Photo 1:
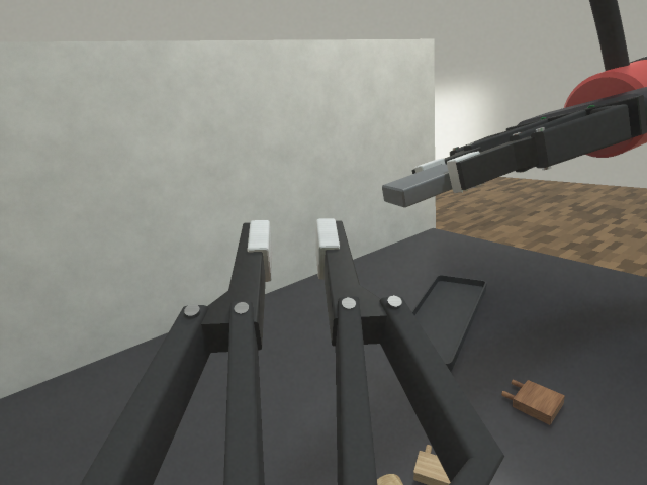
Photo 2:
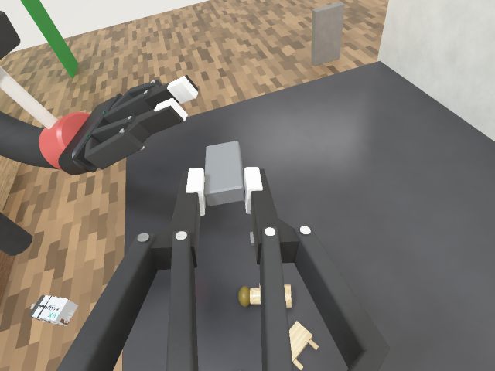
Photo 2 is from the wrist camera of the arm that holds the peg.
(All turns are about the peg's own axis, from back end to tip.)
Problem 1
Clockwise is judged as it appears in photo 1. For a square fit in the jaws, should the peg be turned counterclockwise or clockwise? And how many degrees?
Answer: Counterclockwise, 11 degrees
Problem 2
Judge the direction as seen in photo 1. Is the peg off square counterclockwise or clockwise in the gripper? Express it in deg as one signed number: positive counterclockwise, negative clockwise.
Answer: -11
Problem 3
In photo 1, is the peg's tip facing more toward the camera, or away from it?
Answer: Toward
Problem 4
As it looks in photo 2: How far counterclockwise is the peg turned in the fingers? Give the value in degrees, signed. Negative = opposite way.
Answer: +11
